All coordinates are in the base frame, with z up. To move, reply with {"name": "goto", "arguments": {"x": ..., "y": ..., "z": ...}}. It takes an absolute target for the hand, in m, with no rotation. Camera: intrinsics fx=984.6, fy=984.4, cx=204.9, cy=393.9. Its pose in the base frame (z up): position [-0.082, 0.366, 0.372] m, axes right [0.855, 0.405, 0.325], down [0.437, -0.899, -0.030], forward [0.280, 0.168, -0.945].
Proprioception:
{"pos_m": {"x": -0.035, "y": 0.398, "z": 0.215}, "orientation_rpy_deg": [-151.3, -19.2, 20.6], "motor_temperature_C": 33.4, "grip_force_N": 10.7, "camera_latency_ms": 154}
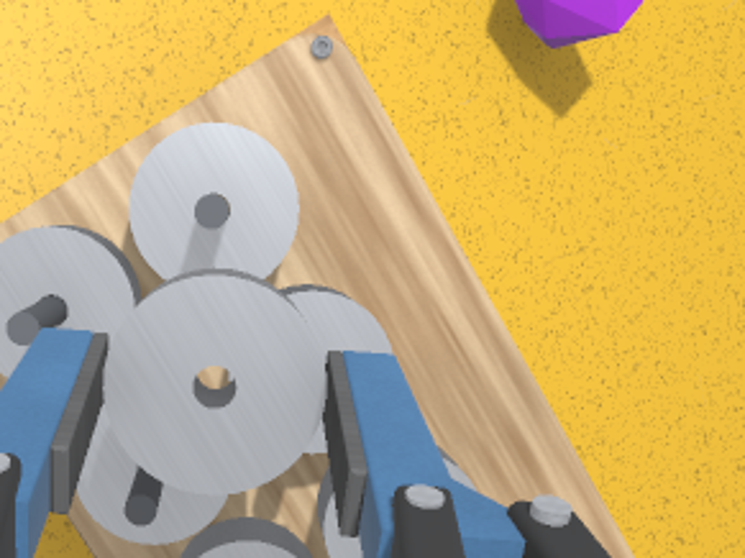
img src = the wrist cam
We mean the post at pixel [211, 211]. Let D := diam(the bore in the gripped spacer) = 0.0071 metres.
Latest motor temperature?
33.4 C
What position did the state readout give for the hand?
{"x": -0.035, "y": 0.398, "z": 0.215}
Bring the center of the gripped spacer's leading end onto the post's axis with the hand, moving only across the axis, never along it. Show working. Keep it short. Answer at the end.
Now at {"x": -0.035, "y": 0.398, "z": 0.215}
Move by {"x": -0.014, "y": 0.023, "z": 0.006}
x: -0.035 - 0.014 = -0.049
y: 0.398 + 0.023 = 0.421
z: 0.215 + 0.006 = 0.221
Answer: {"name": "goto", "arguments": {"x": -0.049, "y": 0.421, "z": 0.221}}
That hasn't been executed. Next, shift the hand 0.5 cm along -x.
{"name": "goto", "arguments": {"x": -0.040, "y": 0.398, "z": 0.215}}
